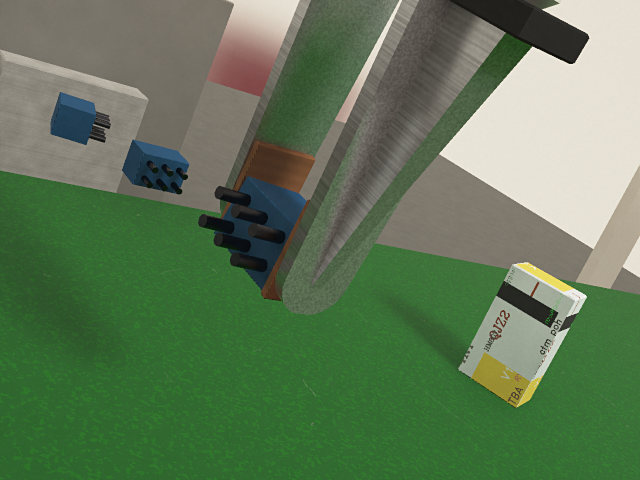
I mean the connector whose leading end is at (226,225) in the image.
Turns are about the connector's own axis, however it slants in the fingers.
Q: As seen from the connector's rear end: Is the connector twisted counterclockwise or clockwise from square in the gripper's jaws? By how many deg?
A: 0.5° clockwise
